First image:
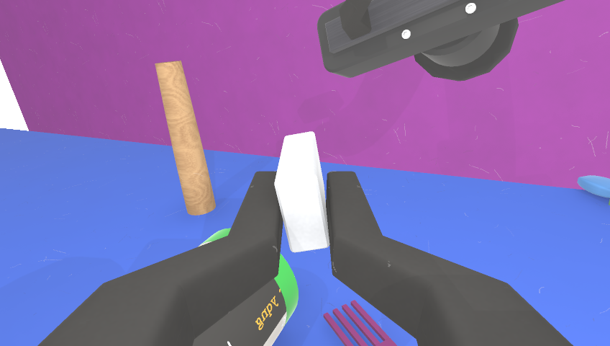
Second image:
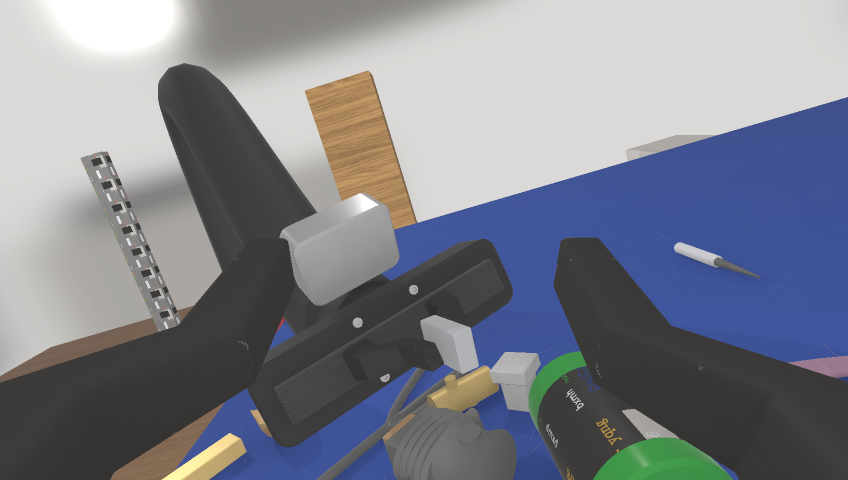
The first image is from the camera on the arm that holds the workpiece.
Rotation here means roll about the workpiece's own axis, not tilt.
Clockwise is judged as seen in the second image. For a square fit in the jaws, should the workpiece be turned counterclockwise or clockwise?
Counterclockwise
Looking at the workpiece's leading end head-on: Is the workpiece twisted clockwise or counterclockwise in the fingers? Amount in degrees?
Clockwise, 10 degrees
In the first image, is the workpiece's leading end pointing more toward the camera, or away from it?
Away
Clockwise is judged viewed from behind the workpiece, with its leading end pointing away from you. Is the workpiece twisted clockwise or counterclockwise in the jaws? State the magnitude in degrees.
Counterclockwise, 10 degrees
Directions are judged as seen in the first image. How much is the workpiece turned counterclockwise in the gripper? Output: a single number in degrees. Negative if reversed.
+10
